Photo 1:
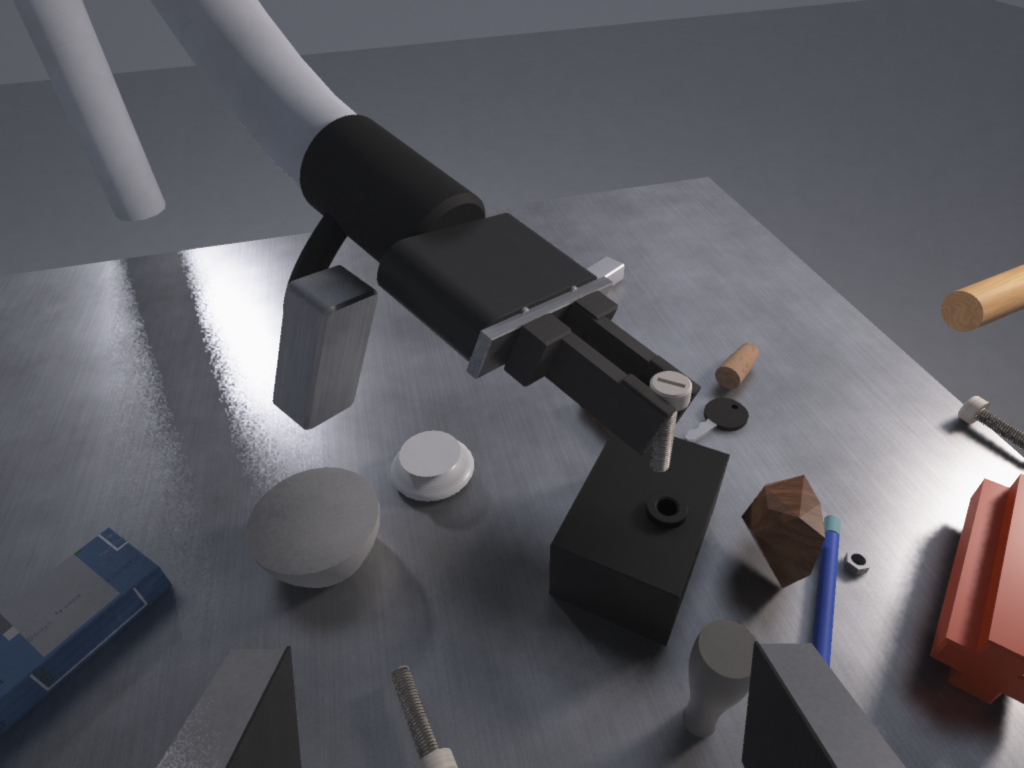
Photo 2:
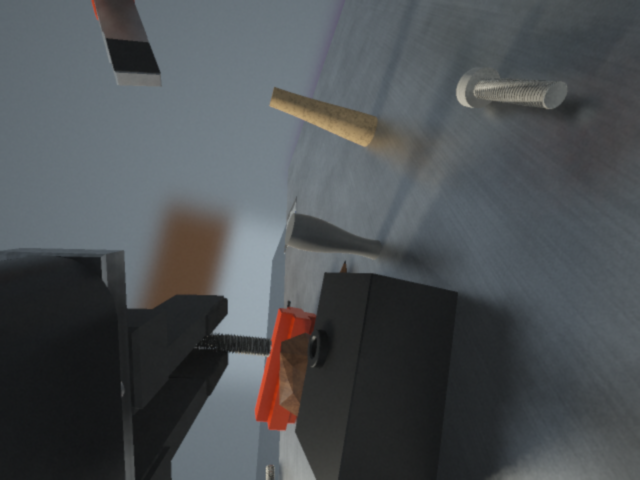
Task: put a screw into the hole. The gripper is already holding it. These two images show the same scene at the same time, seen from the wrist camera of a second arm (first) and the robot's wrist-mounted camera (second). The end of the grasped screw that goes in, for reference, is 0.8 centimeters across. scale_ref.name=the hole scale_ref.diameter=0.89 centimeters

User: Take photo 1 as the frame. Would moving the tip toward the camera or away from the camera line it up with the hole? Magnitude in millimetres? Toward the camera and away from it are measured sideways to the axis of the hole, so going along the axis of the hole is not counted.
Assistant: 2.2 mm toward
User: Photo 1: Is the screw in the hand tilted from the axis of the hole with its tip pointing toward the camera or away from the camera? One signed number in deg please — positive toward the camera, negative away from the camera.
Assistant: +1
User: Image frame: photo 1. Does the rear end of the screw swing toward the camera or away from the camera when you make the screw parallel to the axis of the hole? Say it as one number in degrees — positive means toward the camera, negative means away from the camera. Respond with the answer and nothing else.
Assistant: +1
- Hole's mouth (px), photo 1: (667, 506)
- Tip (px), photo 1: (659, 465)
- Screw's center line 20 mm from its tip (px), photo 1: (664, 430)
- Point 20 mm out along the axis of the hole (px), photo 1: (673, 476)
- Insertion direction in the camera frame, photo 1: [0.03, 0.74, 0.67]
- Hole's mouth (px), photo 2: (313, 347)
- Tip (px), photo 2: (269, 347)
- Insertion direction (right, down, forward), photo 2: [0.94, 0.22, 0.26]
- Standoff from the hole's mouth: 21.9 mm
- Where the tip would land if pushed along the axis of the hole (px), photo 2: (316, 353)
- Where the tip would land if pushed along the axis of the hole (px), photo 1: (652, 498)
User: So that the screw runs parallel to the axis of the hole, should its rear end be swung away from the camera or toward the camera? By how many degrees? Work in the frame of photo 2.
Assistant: 1° away
